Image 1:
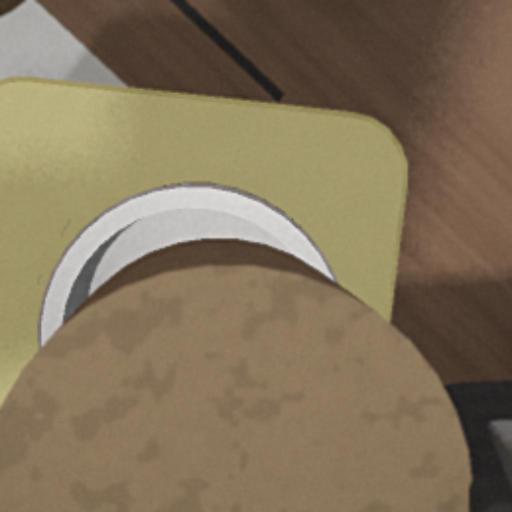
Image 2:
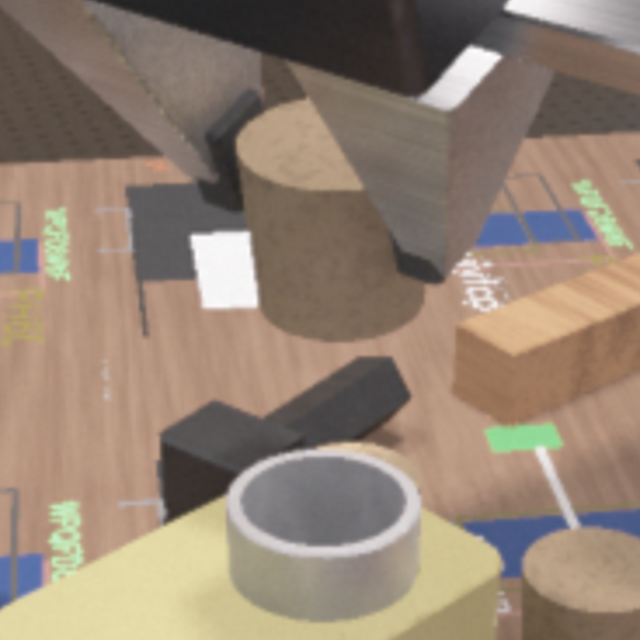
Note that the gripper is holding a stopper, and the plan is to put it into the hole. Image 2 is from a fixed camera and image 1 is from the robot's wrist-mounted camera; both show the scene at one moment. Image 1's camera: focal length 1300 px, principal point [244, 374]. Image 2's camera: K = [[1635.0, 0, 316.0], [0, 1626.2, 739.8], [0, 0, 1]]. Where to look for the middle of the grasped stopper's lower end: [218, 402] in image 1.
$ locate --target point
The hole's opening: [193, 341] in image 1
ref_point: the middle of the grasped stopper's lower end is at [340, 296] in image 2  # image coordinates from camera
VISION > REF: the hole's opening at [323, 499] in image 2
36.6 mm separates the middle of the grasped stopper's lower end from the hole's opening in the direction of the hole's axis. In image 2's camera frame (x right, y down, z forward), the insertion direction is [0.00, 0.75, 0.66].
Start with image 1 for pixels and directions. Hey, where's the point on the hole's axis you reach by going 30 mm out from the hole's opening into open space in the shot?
[181, 389]
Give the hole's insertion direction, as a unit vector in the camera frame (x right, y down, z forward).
[-0.01, -0.15, 0.99]
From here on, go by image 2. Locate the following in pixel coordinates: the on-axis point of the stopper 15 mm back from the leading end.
[339, 202]
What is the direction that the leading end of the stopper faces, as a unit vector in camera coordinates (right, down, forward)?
[0.02, 0.69, 0.72]
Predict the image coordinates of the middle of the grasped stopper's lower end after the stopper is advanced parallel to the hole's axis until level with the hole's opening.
[338, 505]
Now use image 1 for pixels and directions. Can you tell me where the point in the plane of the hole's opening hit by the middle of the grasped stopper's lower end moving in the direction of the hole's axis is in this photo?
[223, 339]
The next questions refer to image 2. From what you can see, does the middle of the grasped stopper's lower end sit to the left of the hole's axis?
No
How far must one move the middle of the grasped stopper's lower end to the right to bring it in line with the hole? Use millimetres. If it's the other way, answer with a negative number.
-2
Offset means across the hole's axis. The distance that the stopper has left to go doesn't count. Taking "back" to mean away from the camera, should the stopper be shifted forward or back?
back
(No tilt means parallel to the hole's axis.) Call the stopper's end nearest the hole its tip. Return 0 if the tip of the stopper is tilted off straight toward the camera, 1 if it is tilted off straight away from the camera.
1
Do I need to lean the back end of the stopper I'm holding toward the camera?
No.
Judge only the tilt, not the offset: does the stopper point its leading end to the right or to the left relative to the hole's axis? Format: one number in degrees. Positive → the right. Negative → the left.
1
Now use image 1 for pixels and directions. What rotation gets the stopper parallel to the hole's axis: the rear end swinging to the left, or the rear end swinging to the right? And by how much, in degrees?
2 degrees left
